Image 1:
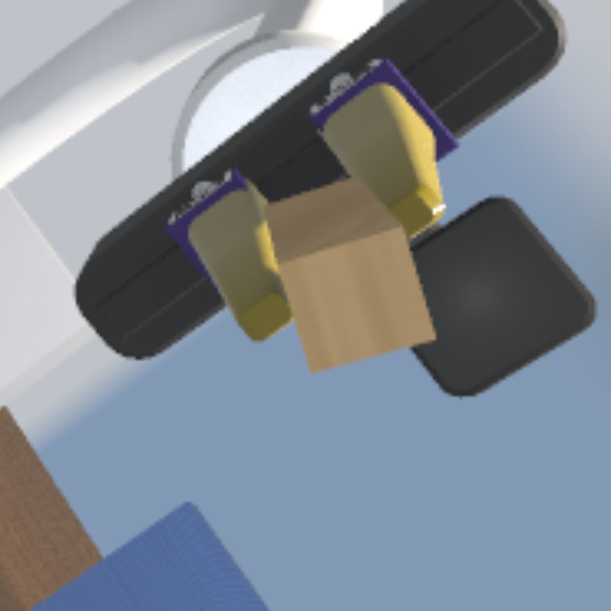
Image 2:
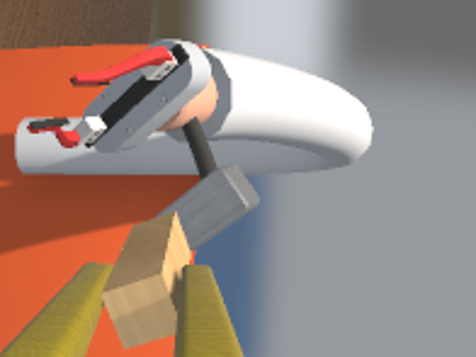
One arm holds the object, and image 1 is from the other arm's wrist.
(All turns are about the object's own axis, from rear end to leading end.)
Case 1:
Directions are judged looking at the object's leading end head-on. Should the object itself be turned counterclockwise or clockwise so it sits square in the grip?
counterclockwise
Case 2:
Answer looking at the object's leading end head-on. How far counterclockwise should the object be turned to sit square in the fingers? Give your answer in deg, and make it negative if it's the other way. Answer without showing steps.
20.7
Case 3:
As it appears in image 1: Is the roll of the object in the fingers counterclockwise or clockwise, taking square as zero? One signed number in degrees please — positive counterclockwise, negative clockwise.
-20.7
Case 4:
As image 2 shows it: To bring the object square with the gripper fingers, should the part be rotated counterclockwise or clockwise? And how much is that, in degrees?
20.7 degrees clockwise
